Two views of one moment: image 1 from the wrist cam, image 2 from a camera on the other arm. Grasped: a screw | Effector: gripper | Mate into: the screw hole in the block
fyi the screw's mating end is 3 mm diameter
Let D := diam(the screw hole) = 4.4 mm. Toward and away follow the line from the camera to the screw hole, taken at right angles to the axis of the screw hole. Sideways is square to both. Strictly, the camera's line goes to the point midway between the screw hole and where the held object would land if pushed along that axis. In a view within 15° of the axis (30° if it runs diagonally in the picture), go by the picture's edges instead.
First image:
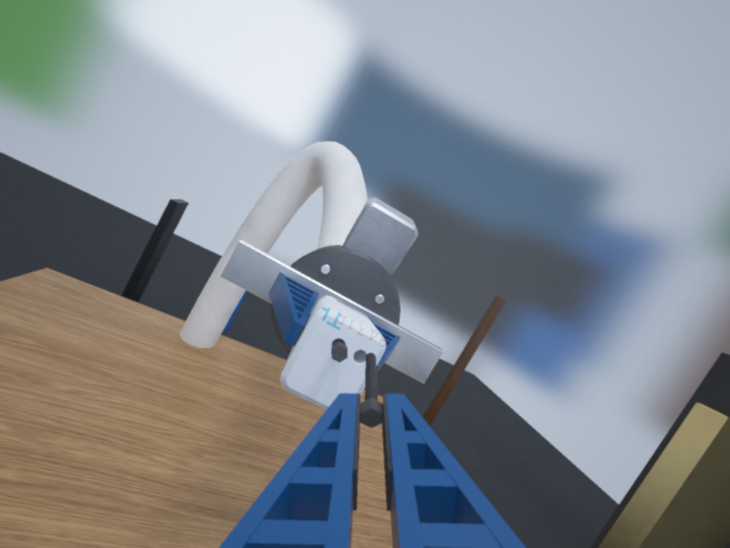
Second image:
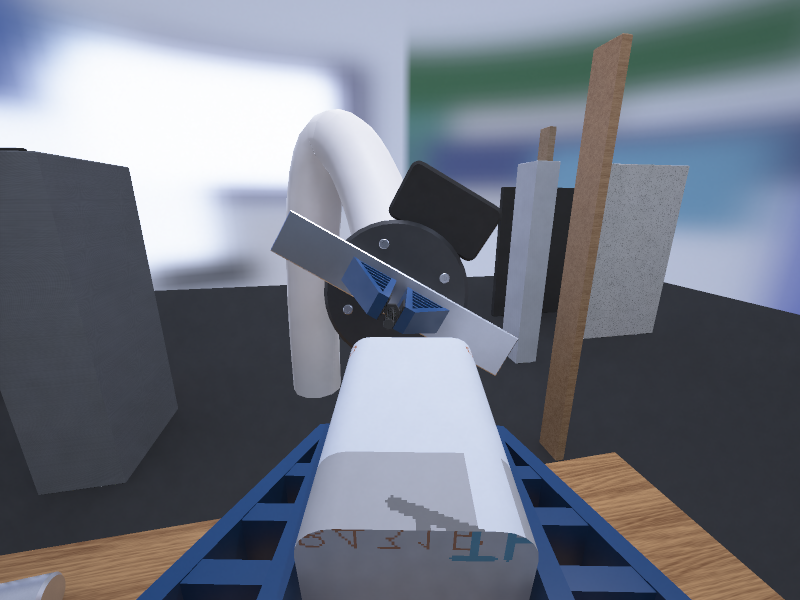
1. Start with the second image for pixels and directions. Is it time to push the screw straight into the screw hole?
No. Swing the screw's back end 15° toward the camera, pivoting on its leading end. Move the screw 4 mm away from the camera. Then slide it straight in.
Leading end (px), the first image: (370, 357)
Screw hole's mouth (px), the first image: (360, 357)
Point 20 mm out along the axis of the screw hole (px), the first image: (368, 379)
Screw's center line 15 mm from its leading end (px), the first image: (371, 390)
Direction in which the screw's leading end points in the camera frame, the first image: [0.01, -0.26, 0.97]
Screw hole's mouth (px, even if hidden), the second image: (382, 368)
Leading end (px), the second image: (388, 324)
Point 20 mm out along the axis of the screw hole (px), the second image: (387, 328)
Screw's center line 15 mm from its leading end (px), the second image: (390, 314)
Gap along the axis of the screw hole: 14 mm
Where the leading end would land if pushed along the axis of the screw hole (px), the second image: (385, 352)
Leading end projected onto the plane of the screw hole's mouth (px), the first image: (364, 344)
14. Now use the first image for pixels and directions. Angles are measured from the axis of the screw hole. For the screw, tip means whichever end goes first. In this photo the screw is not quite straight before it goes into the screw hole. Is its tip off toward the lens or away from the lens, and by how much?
Toward the lens, 10°
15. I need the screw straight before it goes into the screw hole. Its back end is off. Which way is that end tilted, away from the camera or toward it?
Away from the camera.
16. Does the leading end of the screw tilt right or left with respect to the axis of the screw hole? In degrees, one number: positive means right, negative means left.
+12
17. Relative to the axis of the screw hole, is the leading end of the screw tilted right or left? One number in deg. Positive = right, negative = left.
+12
